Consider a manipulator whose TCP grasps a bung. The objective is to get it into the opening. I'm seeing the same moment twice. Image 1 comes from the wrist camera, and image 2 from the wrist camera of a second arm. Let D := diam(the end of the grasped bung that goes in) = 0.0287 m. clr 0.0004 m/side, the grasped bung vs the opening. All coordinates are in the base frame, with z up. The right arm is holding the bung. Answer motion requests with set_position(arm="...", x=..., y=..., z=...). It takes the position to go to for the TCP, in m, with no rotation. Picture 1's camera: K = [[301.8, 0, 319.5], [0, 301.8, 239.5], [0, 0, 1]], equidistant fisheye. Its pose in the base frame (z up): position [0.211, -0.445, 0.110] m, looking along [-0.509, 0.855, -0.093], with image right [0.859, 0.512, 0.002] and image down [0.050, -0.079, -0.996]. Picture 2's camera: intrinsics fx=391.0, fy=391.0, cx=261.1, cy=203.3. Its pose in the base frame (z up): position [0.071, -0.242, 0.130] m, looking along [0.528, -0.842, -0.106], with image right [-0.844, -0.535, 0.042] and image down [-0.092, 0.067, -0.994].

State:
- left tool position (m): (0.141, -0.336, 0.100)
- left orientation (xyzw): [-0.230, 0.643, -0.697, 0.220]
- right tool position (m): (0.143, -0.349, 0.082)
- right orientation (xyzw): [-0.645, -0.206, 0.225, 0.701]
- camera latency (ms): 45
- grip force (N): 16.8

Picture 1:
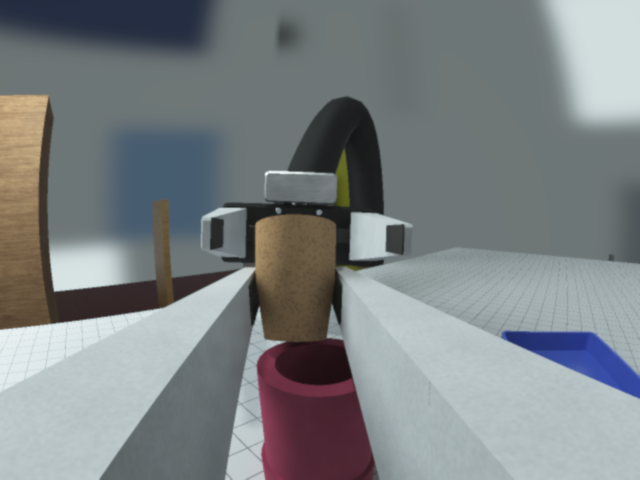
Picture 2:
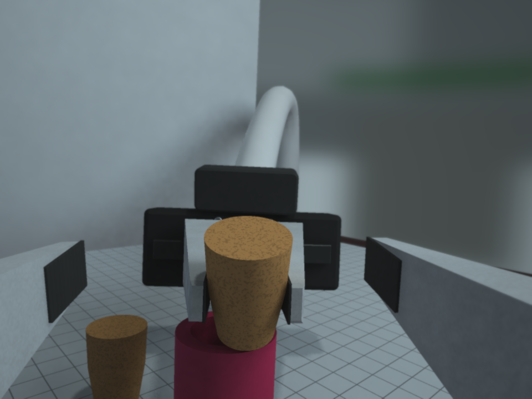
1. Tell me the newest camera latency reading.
45 ms

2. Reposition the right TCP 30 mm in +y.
set_position(arm="right", x=0.143, y=-0.319, z=0.082)
